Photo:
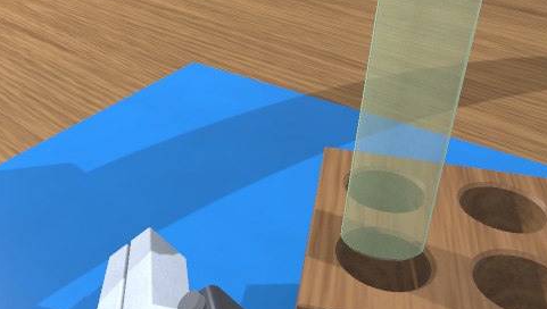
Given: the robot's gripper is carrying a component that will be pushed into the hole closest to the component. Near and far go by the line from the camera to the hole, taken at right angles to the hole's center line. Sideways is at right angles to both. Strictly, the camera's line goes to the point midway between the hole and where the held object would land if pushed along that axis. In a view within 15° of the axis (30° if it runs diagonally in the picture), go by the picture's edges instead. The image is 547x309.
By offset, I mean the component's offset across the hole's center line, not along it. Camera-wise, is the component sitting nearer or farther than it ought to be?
farther

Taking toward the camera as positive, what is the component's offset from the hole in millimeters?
-1.4 mm

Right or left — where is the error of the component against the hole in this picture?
Left

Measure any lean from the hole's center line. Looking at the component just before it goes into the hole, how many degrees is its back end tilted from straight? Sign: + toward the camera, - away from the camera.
-12°

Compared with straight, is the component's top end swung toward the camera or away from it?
The top end is swung away from the camera.

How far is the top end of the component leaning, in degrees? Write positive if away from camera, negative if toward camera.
+12°

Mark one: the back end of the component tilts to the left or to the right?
left

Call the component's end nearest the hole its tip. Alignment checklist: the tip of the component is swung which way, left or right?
right
